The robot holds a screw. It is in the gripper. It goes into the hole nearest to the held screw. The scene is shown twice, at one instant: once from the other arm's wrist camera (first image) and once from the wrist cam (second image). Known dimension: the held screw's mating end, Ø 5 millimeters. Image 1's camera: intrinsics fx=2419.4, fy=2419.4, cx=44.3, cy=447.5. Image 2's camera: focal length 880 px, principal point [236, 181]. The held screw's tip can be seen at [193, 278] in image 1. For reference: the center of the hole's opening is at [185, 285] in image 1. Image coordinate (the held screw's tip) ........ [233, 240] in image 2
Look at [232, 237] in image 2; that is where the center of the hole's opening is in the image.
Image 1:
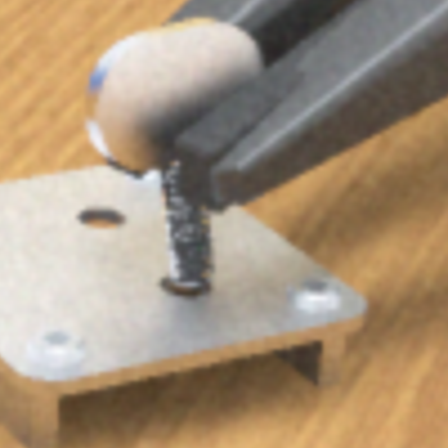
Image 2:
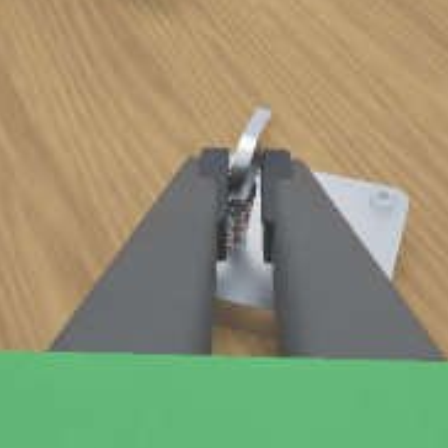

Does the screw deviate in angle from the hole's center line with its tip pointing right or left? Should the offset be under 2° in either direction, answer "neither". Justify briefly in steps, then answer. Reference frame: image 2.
Tip at [233, 240]
20 mm back along its center line: [250, 159]
If it were straight, that would be at [235, 162]
The difference has a component of 15.7 px right
At about 5.32 px/mm, that's 15.7 / 5.32 = 3.0 mm
Its upper end leans asin(3.0 / 20) = 9° that way, so its tip points left
Answer: Left
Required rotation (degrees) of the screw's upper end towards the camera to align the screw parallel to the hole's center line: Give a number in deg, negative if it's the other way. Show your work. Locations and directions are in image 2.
If it were straight, the screw would be seen about 46° from end-on
It's seen about 51° from end-on
Its upper end leans 51 - 46 = 5° farther from the camera, so its tip points closer to the camera
Answer: 5
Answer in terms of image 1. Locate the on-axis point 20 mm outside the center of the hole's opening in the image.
[198, 115]
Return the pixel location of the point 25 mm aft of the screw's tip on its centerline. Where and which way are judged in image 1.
[171, 60]
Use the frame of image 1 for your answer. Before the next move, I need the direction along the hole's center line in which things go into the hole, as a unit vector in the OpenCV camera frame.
[-0.04, 0.87, 0.50]
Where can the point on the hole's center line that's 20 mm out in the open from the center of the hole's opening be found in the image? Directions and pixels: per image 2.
[234, 160]
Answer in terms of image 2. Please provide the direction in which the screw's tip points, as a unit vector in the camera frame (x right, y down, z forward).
[-0.17, 0.80, 0.57]
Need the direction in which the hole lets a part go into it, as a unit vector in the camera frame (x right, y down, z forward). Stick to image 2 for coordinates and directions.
[-0.02, 0.77, 0.64]
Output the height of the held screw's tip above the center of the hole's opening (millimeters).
0.5 mm
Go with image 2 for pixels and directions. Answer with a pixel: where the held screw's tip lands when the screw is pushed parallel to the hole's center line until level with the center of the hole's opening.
[233, 241]
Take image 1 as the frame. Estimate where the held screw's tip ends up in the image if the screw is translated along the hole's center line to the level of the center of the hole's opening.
[192, 282]
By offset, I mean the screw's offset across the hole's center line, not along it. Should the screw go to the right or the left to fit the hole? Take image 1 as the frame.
It should go to the left.
